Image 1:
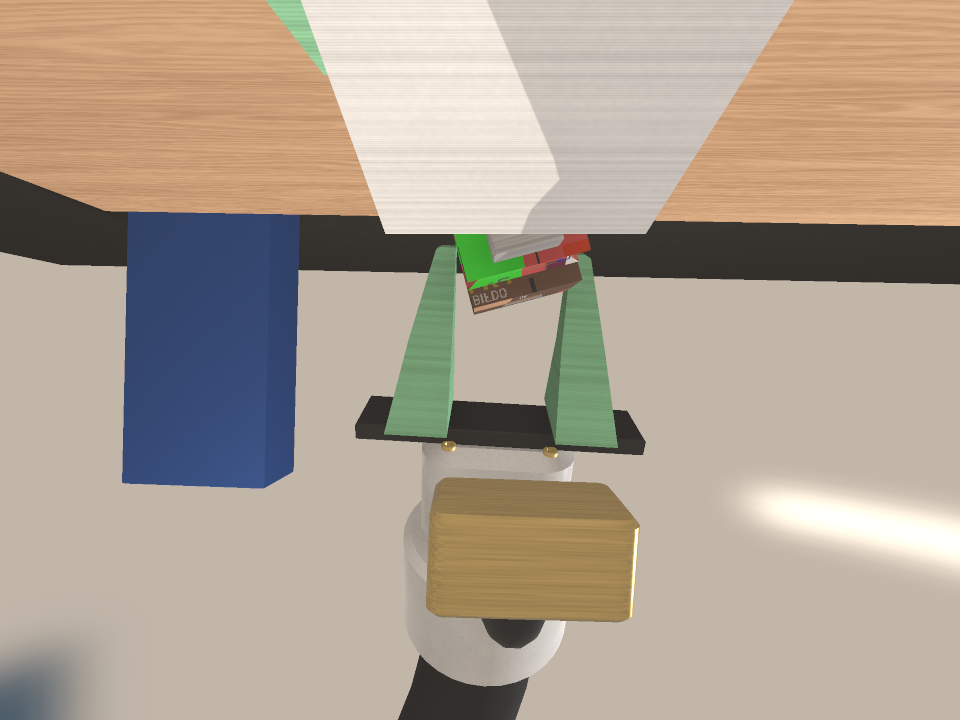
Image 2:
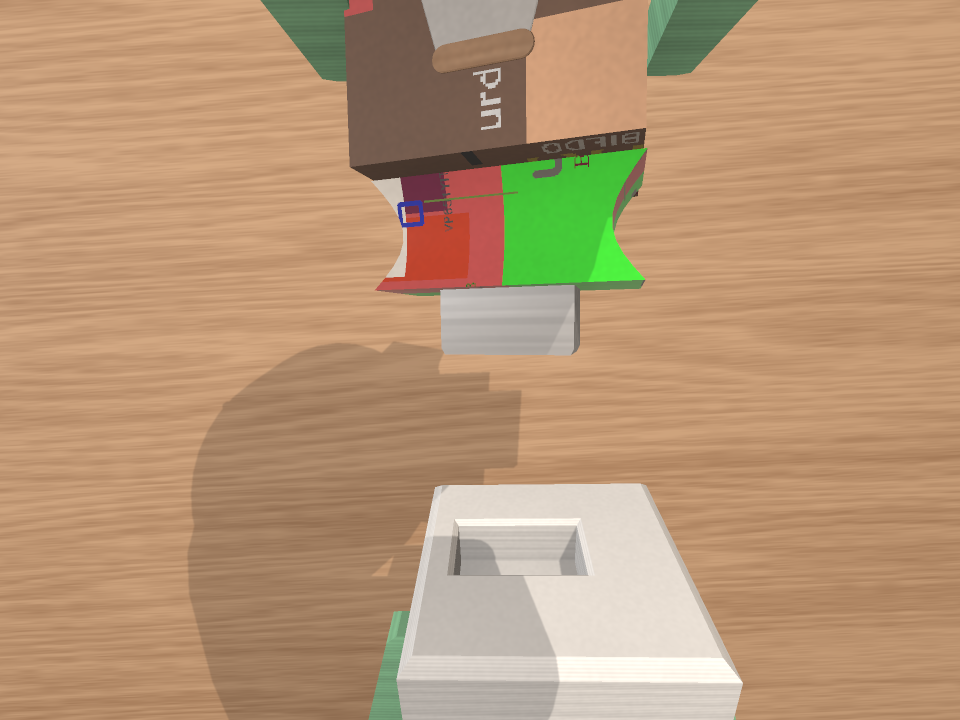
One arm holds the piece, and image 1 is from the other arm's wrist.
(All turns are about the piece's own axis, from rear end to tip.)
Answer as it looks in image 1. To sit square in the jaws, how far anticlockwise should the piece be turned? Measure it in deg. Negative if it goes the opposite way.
-18

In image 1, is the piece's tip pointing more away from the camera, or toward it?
toward

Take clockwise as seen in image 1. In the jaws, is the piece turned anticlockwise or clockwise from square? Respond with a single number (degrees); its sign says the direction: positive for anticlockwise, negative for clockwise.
18
